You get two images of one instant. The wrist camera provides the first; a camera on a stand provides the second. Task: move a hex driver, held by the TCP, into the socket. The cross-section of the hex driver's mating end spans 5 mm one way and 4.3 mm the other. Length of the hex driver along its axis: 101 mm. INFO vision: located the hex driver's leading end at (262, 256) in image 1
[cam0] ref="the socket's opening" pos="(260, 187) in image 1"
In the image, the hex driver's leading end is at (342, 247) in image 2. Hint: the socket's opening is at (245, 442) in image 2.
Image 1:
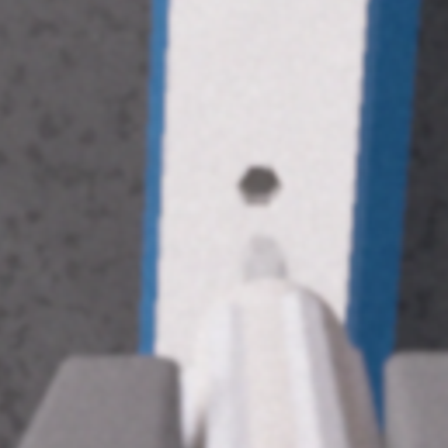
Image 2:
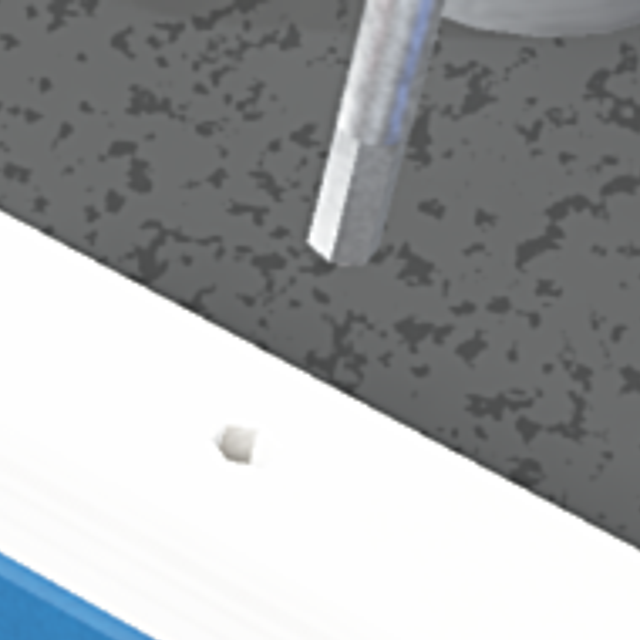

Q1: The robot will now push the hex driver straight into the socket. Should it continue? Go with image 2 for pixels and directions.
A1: No. Tilt the hex driver's tail end 2.8° right, pivoting on its tip. Roll it 3.6° clockwise, as seen from its tail end. Move the hex driver 3 mm left and 1 mm to the far side. Then slide it straight in.
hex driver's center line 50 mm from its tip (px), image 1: (274, 384)
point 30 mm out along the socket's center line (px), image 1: (263, 258)
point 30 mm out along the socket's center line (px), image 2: (348, 104)
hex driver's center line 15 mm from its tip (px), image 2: (391, 58)
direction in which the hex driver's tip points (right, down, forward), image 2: [-0.11, 0.64, 0.76]
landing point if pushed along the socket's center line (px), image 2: (276, 457)
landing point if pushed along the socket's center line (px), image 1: (260, 210)
